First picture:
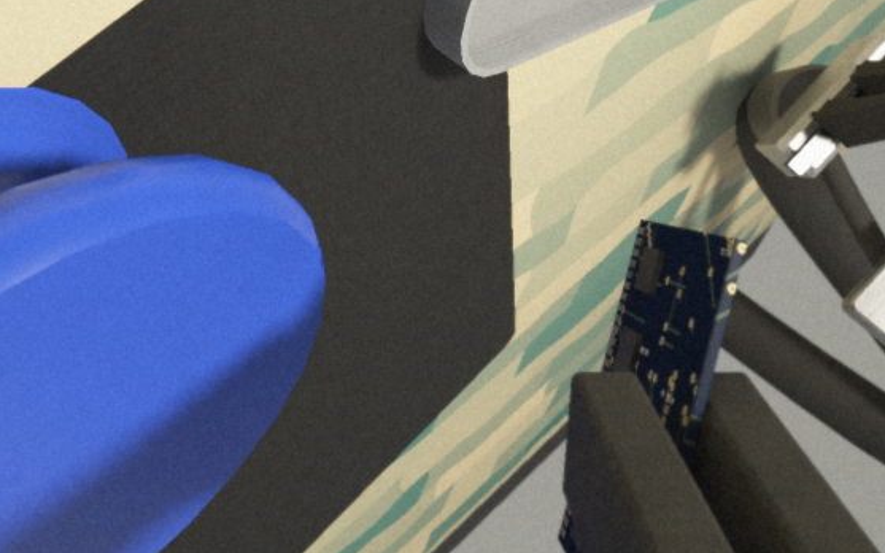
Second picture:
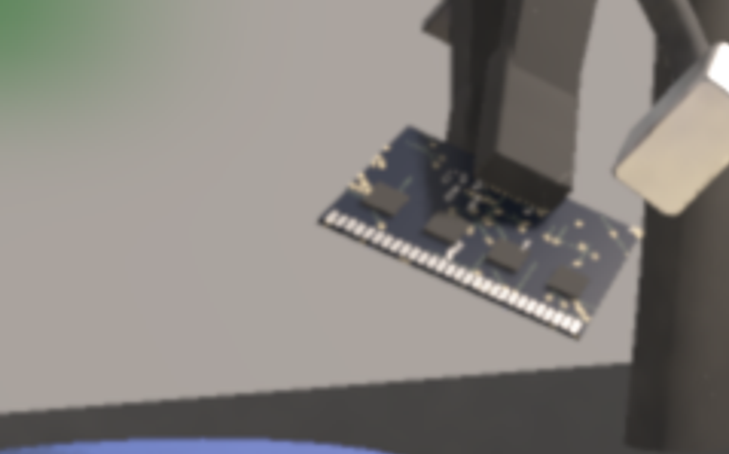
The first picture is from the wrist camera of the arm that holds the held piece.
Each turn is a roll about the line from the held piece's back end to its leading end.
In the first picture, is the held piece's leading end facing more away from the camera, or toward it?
Away
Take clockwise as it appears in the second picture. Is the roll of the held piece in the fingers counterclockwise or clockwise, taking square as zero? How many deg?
16.2° counterclockwise
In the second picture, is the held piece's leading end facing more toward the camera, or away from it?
Toward
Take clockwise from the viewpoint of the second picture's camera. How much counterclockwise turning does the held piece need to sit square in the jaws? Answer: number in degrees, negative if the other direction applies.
-16.2
